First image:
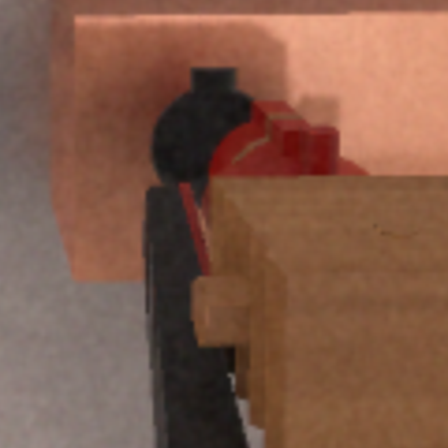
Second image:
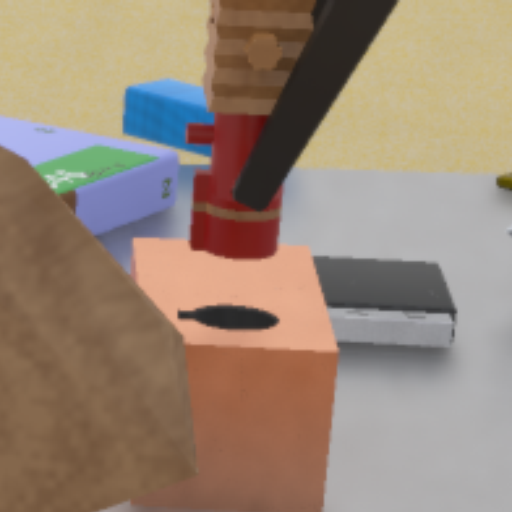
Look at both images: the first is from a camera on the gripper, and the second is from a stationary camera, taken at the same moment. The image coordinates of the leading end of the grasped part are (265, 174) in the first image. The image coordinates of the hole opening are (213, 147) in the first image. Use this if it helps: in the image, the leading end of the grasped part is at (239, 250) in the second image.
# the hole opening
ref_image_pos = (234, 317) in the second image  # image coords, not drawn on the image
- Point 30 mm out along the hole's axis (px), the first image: (273, 224)
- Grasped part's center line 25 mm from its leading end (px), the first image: (328, 247)
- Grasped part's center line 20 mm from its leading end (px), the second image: (248, 145)
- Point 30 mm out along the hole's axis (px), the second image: (248, 160)
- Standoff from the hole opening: 12.0 mm
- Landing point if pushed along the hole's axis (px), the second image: (233, 311)
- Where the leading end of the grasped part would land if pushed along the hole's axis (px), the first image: (242, 147)
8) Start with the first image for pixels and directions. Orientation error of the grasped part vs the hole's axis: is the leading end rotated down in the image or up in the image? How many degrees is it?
0 degrees
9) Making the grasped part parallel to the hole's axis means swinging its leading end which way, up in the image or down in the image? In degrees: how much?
0 degrees
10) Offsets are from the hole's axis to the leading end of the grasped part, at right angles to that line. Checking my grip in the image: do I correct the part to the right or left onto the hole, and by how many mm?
Left, 3.8 mm
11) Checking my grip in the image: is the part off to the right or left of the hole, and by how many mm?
Right, 3.8 mm
